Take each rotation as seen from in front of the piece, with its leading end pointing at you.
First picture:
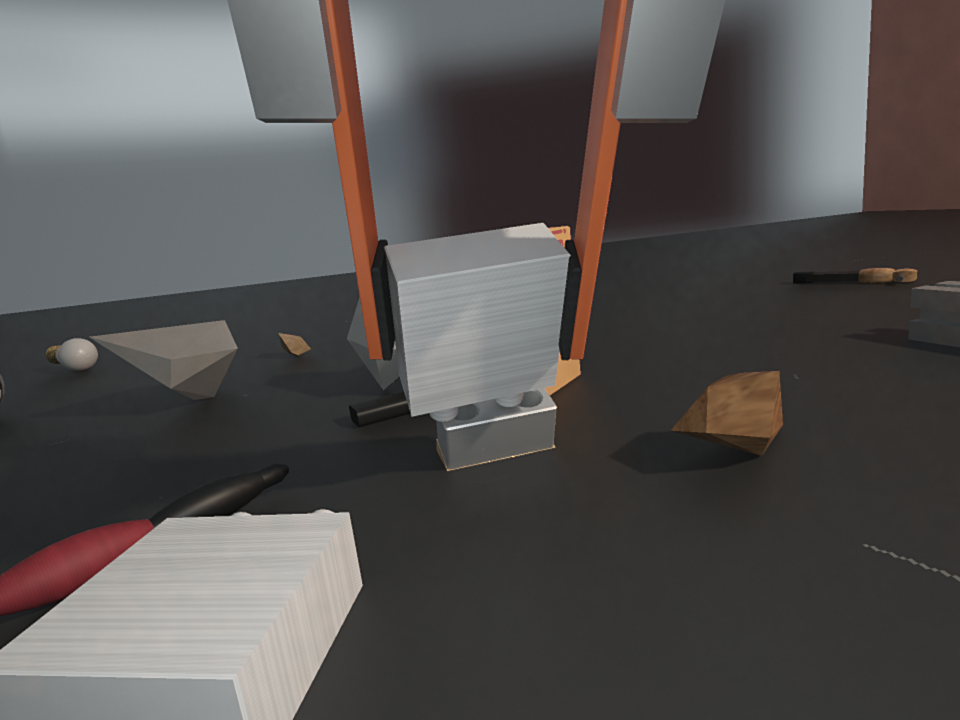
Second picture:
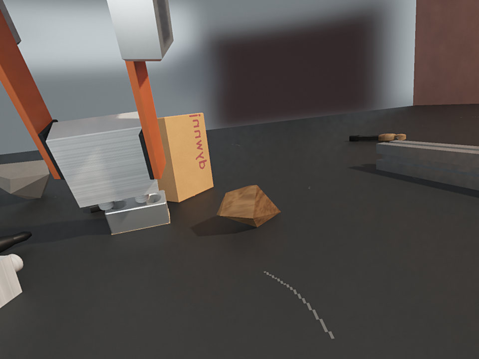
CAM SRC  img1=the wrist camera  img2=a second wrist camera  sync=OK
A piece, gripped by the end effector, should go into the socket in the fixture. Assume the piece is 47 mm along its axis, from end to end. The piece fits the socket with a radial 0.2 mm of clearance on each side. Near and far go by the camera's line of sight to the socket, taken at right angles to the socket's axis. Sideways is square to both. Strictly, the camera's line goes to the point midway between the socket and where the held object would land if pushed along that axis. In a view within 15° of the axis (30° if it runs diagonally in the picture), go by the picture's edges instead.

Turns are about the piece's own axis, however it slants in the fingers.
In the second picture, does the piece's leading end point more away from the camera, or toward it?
Away
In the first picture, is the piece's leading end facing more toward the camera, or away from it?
Away
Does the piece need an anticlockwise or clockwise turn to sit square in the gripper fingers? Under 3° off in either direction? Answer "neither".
Anticlockwise
